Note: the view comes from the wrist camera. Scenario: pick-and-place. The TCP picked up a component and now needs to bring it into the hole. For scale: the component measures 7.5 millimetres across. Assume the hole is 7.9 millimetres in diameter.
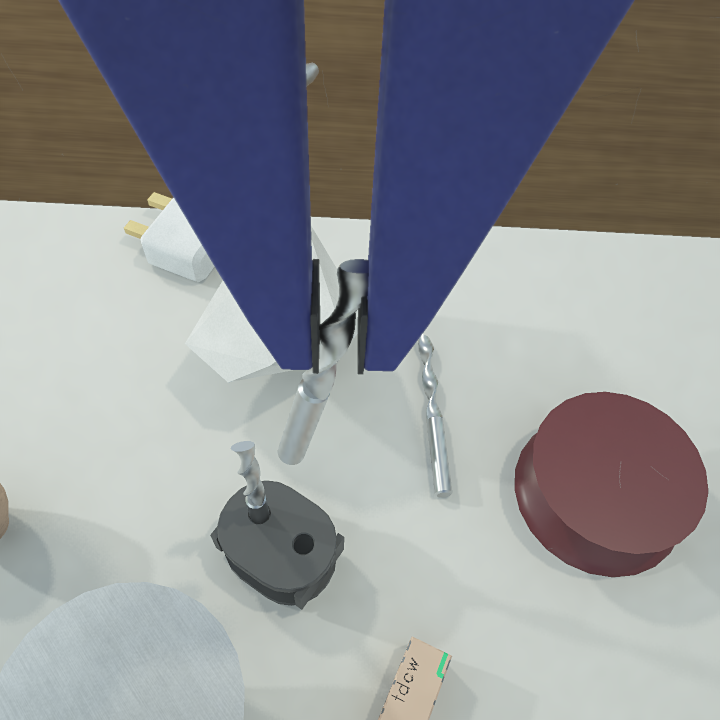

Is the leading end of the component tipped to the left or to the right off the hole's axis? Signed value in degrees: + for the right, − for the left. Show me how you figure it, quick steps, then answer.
Leading end at [290, 453]
50 mm back along its center line: [326, 355]
If it were straight, that would be at [279, 355]
The difference has a component of 47.2 px to the right
At about 4.67 px/mm, that's 47.2 / 4.67 = 10.1 mm
Its tail end leans asin(10.1 / 50) = 12° that way, so its leading end points to the left
=> -12
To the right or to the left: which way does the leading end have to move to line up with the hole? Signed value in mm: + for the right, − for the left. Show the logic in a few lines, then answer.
Leading end at [290, 453], hole at [303, 543]
Gap along the axis ≈ 82.9 mm
Pushed straight in, it lands at [301, 546]
Its miss has a component of 2.1 px to the left
Scale that way ≈ 2.69 px/mm
Offset = 2.1 / 2.69 = 0.8 mm
=> 0.8
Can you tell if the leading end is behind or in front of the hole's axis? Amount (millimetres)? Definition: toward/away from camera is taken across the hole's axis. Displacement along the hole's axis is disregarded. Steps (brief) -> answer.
Leading end at [290, 453], hole at [303, 543]
Gap along the axis ≈ 82.9 mm
Pushed straight in, it lands at [301, 546]
Its miss has a component of 2.3 px toward the viewer
Scale that way ≈ 2.63 px/mm
Offset = 2.3 / 2.63 = 0.9 mm
=> 0.9 mm in front
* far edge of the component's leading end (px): [289, 443]
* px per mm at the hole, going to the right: 2.7
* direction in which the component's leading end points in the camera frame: [-0.24, 0.53, 0.81]
